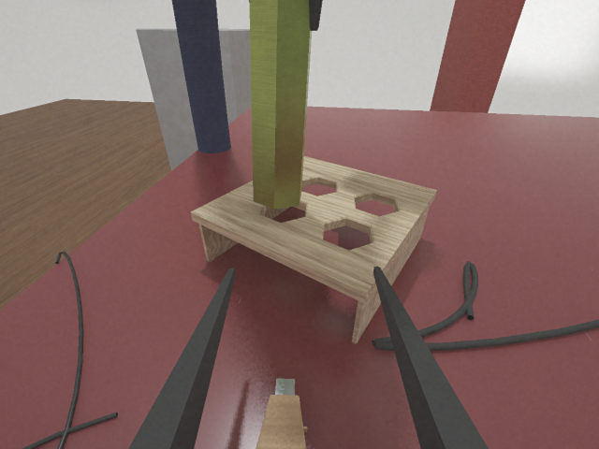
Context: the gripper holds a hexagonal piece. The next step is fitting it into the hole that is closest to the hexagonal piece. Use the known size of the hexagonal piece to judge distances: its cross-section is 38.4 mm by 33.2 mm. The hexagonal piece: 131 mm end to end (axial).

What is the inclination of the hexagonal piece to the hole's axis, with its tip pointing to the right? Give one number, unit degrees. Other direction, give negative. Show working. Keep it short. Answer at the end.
Tip at [278, 198]
50 mm back along its center line: [279, 129]
If it were straight, that would be at [275, 130]
The difference has a component of 4.6 px to the right
At about 1.52 px/mm, that's 4.6 / 1.52 = 3.0 mm
Its top leans asin(3.0 / 50) = 3° that way, so its tip points to the left
=> -3

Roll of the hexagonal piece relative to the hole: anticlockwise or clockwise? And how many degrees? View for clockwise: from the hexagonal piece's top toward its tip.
0°

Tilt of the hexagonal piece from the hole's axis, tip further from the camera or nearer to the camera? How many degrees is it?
nearer, 5°

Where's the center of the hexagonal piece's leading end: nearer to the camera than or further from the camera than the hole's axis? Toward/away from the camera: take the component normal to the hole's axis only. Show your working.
Tip at [278, 198], hole at [284, 208]
Gap along the axis ≈ 12.1 mm
Pushed straight in, it lands at [278, 211]
Its miss has a component of 3.2 px nearer to the camera
Scale that way ≈ 0.66 px/mm
Offset = 3.2 / 0.66 = 4.8 mm
=> nearer
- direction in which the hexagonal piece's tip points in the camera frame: [-0.06, 0.88, 0.48]
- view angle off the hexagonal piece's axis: 66°
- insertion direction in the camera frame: [-0.01, 0.83, 0.55]
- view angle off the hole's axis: 59°
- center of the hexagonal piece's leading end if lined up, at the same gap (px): [284, 194]
